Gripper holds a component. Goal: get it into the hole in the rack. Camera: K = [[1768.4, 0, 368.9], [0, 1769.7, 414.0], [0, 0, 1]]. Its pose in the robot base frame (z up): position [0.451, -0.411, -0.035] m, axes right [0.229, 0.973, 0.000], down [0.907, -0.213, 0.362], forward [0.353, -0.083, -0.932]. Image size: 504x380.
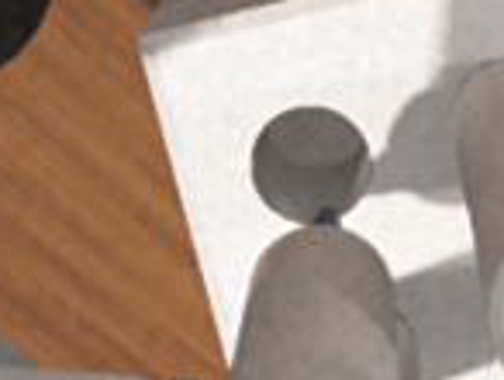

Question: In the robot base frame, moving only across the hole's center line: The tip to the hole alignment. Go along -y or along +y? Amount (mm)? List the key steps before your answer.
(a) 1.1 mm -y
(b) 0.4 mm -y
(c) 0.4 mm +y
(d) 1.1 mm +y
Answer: Move right ≈ -2.0 mm, along [0.23, 0.97, 0.00]
Move down in the image ≈ -3.7 mm, along [0.97, -0.23, 0.00]
y: -2.0 × 0.97 + -3.7 × -0.23 = -1.1 mm
Final answer: a

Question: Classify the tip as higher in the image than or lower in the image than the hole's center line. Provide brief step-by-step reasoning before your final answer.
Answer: Tip at (327, 214), hole at (310, 166)
Gap along the axis ≈ 6.4 mm
Pushed straight in, it lands at (329, 199)
Its miss has a component of 33.5 px down in the image
Scale that way ≈ 8.97 px/mm
Offset = 33.5 / 8.97 = 3.7 mm
Final answer: lower

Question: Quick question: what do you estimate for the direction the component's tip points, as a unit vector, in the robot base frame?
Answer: [0.00, 0.00, -1.00]

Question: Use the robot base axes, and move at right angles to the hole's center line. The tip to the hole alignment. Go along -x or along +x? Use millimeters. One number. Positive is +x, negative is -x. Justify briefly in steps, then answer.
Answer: Move right ≈ -2.0 mm, along [0.23, 0.97, 0.00]
Move down in the image ≈ -3.7 mm, along [0.97, -0.23, 0.00]
x: -2.0 × 0.23 + -3.7 × 0.97 = -4.0 mm
Final answer: -4.0

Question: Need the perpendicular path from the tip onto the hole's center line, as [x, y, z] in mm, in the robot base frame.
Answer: [-4.1, -1.1, 0.0]

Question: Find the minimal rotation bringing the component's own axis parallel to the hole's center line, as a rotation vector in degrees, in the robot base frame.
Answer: [0, 0, 0]

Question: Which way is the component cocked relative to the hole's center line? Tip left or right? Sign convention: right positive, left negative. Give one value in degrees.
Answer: 0

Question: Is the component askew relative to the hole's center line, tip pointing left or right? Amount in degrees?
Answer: 0°

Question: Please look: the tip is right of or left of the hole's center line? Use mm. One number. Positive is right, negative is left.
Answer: 2.0

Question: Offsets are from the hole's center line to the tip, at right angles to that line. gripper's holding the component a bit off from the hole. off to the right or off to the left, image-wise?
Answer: to the right

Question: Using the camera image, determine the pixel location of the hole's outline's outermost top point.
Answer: (310, 104)

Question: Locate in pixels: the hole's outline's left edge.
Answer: (249, 166)

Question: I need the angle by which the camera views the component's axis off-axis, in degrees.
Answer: 15°

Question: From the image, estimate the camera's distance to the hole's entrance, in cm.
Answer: 19.5 cm

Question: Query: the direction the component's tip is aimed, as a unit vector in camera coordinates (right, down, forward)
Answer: [0.00, -0.36, 0.93]
